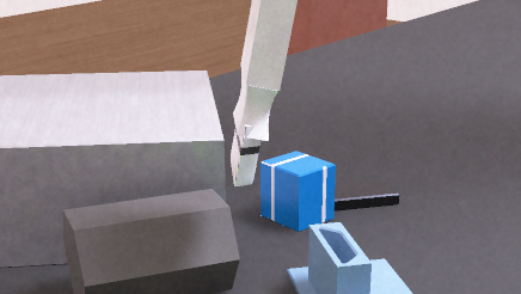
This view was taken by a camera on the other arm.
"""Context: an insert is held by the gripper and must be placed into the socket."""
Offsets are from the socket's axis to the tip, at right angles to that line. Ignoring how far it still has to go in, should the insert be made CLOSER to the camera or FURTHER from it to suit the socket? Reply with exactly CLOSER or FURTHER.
FURTHER
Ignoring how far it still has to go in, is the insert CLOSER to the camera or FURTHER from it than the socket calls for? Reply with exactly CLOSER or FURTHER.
CLOSER
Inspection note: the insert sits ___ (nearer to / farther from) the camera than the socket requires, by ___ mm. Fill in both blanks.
Nearer to, 5 mm
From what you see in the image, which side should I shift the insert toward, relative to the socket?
The right
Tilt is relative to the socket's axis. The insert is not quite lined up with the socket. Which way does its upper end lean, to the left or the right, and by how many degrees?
To the right, 11°
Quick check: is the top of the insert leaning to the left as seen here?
No.
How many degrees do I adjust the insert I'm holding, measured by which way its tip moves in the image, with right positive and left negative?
11°
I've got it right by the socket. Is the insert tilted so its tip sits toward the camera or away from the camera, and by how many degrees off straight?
Tip toward the camera, 3°
